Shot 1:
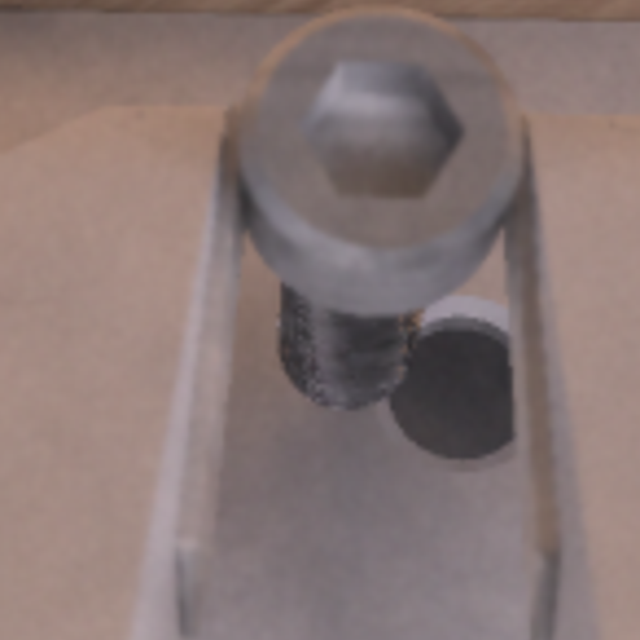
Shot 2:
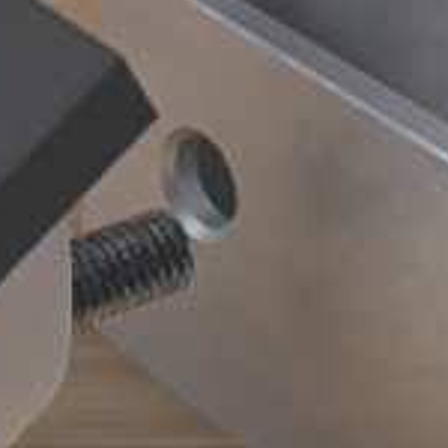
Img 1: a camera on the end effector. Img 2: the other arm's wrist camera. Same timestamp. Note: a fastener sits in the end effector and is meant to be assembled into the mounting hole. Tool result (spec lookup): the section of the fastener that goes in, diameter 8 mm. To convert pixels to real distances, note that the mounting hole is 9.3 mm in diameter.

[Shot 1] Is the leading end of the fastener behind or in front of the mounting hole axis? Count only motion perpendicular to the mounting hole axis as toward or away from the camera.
in front

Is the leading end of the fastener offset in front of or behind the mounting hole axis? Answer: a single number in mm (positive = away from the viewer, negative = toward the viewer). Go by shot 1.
-1

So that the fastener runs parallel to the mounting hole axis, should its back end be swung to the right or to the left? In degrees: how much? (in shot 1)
left, 3°

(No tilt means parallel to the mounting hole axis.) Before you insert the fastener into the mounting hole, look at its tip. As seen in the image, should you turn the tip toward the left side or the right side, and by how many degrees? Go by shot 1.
The right side, 3 degrees
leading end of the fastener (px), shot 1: (345, 346)
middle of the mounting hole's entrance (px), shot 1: (461, 382)
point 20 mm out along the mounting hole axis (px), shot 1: (478, 281)
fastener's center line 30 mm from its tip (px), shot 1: (377, 157)
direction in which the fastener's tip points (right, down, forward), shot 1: [-0.05, 0.36, 0.93]
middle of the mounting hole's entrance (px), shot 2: (197, 185)
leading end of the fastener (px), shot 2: (170, 248)
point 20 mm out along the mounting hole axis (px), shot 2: (26, 255)
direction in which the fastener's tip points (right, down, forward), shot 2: [0.86, -0.37, 0.35]
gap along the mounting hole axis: 9 mm
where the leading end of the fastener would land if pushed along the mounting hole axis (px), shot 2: (247, 215)
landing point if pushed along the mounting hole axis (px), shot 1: (346, 388)
